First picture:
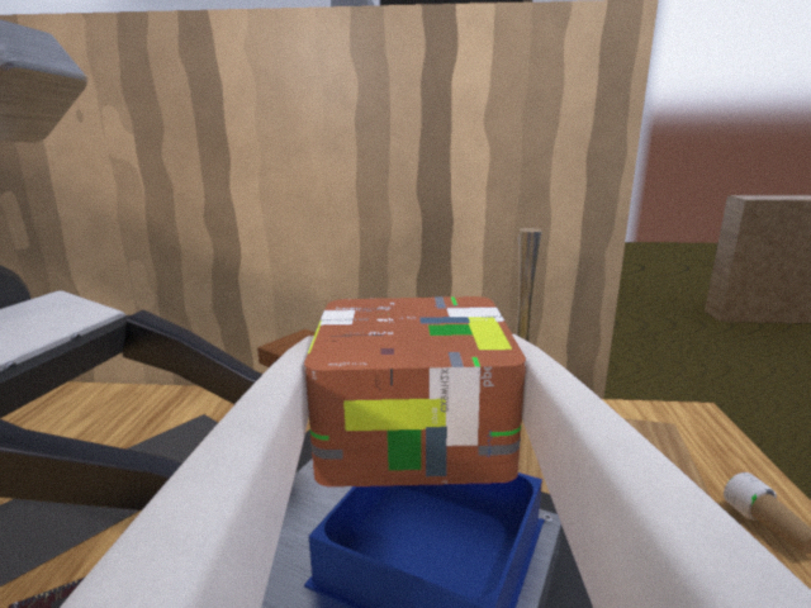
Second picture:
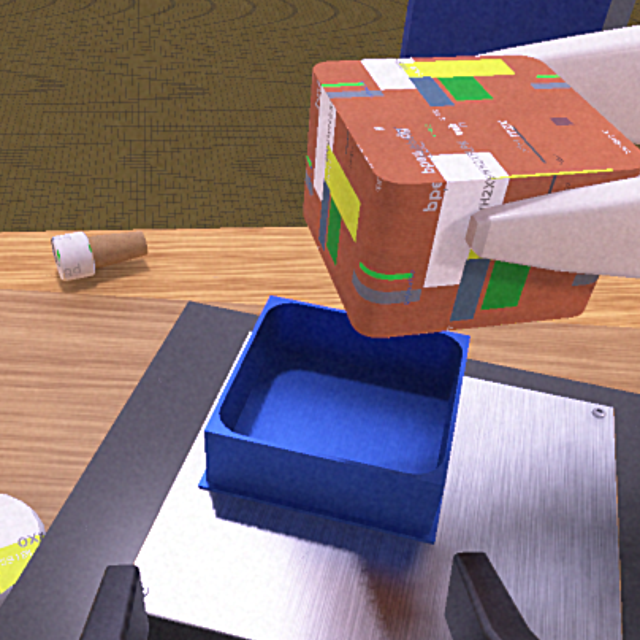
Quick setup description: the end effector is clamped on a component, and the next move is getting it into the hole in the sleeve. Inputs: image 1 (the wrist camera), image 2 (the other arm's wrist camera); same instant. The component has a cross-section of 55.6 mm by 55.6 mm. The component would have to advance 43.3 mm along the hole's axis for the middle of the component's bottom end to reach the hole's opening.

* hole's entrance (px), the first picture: [434, 505]
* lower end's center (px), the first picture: [413, 426]
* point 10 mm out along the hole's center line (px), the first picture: [434, 483]
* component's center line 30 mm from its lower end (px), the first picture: [412, 338]
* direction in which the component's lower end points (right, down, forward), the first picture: [0.01, 0.95, 0.32]
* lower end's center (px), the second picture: [436, 257]
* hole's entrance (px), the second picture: [347, 379]
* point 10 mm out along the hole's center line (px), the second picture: [351, 351]
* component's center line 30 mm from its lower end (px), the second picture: [465, 129]
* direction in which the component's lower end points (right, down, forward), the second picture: [-0.05, 0.63, 0.78]
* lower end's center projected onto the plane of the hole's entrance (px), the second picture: [405, 392]
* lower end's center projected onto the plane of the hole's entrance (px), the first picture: [413, 536]
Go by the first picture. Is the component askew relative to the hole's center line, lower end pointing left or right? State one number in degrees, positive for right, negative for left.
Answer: 1
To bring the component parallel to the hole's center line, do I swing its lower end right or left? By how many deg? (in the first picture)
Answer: left, 1 degree
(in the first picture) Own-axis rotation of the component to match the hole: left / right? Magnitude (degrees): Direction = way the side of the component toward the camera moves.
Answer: left, 28 degrees
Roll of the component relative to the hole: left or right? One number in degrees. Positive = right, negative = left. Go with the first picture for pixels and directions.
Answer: 28
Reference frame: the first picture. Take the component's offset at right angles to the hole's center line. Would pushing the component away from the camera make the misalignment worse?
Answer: No
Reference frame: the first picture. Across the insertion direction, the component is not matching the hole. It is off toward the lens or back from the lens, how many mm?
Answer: Toward the lens, 15 mm.
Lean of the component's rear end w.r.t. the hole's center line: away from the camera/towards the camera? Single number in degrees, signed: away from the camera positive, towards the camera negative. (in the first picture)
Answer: 0
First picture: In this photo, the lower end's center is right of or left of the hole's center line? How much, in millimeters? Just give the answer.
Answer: left, 7 mm
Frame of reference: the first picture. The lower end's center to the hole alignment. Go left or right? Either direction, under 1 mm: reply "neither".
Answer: right
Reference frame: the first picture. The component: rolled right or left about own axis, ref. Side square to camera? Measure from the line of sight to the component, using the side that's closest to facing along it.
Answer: right
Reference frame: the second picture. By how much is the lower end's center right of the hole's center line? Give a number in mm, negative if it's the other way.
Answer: 17
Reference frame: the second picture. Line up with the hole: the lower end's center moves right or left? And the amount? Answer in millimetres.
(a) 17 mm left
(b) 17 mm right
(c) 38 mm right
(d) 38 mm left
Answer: a
